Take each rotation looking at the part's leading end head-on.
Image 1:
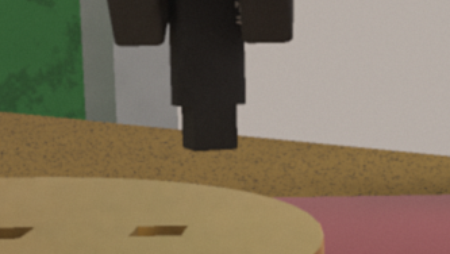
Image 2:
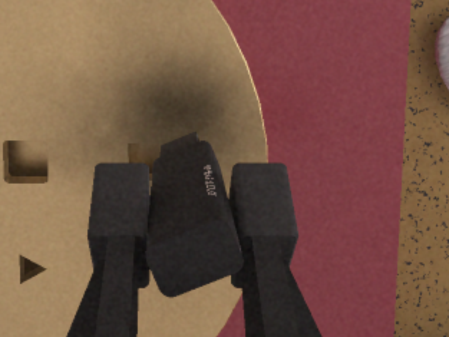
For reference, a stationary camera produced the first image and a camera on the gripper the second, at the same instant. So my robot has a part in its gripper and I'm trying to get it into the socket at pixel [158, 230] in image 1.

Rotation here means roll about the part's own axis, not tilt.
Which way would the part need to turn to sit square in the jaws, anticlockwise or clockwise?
Anticlockwise
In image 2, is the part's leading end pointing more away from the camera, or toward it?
Away
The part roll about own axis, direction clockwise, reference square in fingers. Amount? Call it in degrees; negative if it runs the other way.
22
